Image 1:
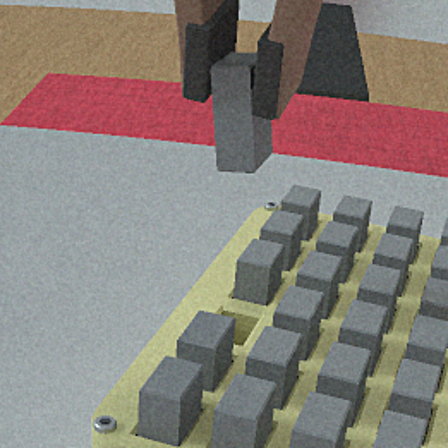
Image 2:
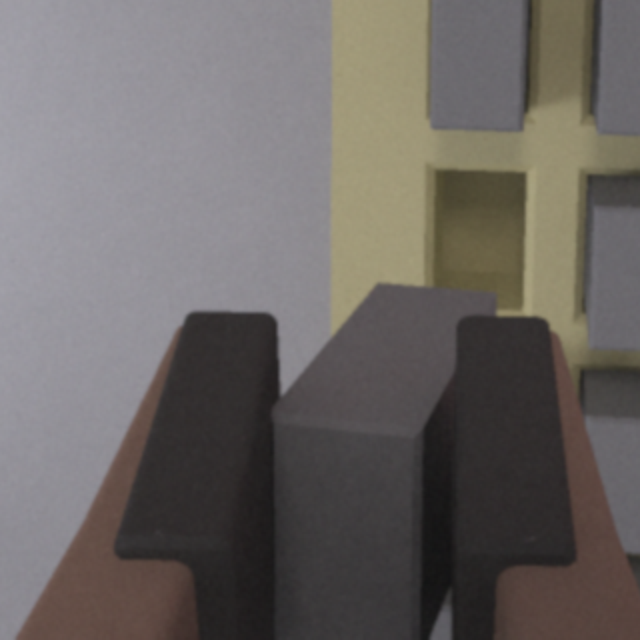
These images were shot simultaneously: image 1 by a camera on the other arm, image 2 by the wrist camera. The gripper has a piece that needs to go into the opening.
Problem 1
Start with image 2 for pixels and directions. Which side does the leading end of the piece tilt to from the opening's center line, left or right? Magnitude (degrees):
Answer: Right, 8°
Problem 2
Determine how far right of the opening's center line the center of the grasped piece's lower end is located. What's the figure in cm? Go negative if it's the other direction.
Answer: -0.2
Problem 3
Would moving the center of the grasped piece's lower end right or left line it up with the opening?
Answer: Right
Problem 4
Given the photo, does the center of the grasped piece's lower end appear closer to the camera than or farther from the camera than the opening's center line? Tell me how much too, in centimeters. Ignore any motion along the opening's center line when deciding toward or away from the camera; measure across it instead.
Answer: Closer, 0.2 cm
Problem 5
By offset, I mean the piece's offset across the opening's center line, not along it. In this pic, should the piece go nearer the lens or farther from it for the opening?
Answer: Farther
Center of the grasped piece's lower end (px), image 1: (245, 162)
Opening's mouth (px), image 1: (232, 325)
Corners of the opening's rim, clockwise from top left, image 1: (223, 306), (260, 315), (242, 344), (204, 335)
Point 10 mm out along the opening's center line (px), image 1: (235, 296)
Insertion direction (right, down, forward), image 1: [-0.05, 0.84, 0.54]
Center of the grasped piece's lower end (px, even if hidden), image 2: (436, 379)
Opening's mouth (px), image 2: (479, 242)
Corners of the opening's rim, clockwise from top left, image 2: (434, 170), (527, 173), (523, 313), (432, 310)
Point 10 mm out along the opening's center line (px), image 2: (474, 266)
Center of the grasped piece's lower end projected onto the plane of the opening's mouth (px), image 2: (469, 223)
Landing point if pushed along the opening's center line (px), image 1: (231, 320)
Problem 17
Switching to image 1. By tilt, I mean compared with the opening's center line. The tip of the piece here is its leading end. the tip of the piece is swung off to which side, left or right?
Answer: right
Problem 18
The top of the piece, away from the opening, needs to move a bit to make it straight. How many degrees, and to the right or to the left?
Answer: 8° to the right
